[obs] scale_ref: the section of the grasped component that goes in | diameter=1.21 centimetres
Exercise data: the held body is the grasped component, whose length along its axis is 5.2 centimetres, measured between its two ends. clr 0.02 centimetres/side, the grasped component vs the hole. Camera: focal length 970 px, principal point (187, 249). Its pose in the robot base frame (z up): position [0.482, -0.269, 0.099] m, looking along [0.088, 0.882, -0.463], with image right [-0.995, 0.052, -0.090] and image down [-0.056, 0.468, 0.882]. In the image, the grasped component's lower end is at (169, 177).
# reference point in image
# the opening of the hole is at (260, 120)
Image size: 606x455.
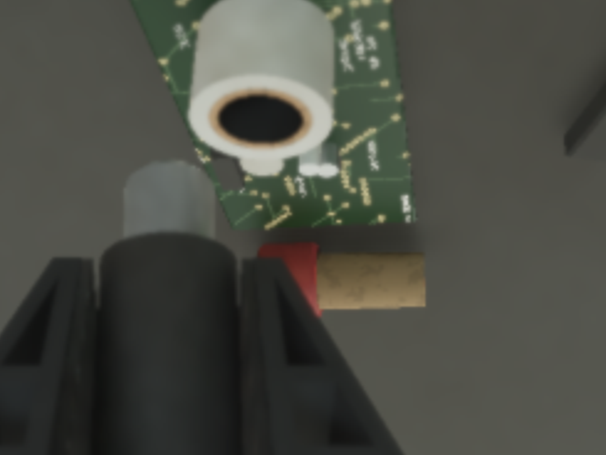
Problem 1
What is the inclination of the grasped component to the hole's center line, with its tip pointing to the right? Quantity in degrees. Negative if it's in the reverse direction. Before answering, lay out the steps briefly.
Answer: Tip at (169, 177)
30 mm back along its center line: (167, 380)
If it were straight, that would be at (145, 381)
The difference has a component of 21.7 px to the right
At about 8.08 px/mm, that's 21.7 / 8.08 = 2.7 mm
Its back end leans asin(2.7 / 30) = 5° that way, so its tip points to the left
So: -5

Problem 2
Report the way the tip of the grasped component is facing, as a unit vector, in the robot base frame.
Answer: [0.09, 0.02, -1.00]

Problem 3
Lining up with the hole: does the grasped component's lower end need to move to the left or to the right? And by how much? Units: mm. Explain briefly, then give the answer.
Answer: Tip at (169, 177), hole at (260, 120)
Gap along the axis ≈ 10.9 mm
Pushed straight in, it lands at (177, 112)
Its miss has a component of 83.3 px to the left
Scale that way ≈ 6.97 px/mm
Offset = 83.3 / 6.97 = 12.0 mm
So: 12.0 mm right

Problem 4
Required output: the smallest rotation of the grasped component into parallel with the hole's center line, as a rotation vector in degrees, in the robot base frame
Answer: [-1, 5, 0]

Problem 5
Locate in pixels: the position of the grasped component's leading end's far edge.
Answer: (169, 193)

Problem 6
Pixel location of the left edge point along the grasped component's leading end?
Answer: (139, 176)

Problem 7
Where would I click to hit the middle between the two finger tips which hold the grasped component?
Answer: (168, 311)

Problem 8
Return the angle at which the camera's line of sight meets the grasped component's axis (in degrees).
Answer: 57

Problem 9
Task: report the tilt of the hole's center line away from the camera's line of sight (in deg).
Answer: 55

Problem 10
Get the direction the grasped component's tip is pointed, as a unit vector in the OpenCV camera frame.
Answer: [0.00, -0.87, 0.49]

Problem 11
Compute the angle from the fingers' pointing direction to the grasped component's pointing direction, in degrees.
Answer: 24
